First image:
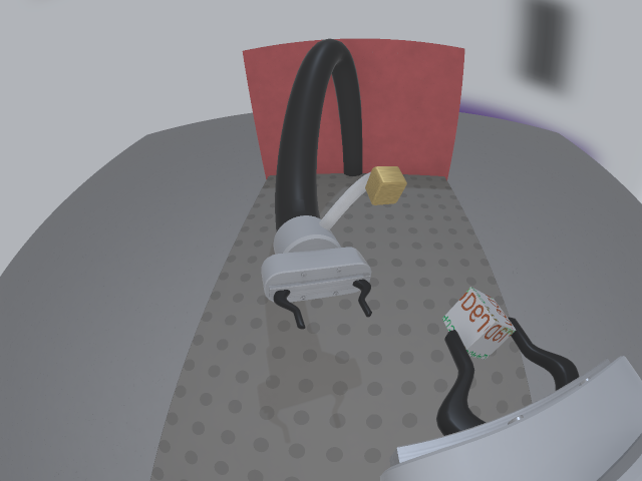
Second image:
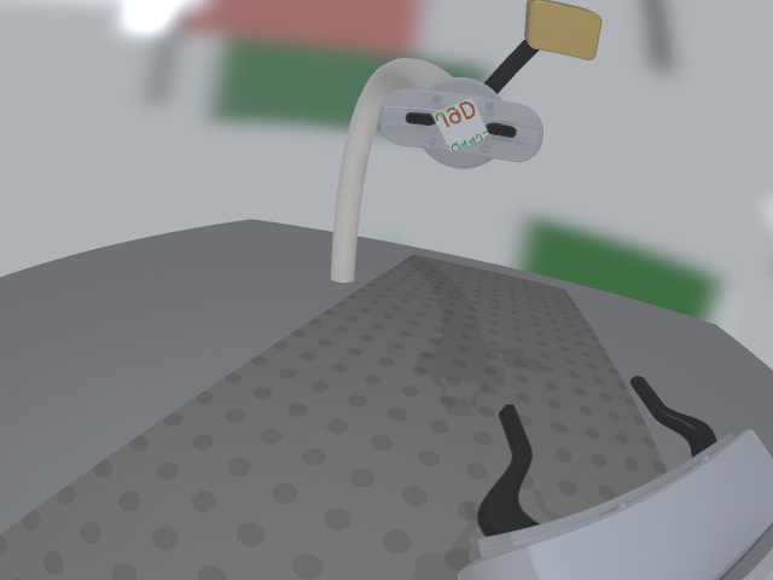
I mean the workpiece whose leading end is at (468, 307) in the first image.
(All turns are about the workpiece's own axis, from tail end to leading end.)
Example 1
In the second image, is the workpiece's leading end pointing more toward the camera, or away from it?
toward
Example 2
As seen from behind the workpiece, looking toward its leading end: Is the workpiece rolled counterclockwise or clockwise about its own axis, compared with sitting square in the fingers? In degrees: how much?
31° clockwise
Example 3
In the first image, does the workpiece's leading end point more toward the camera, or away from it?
away
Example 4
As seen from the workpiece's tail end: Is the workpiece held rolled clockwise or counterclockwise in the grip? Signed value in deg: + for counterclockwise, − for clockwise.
-31
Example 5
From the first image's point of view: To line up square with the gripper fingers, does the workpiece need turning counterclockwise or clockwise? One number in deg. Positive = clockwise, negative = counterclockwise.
-31
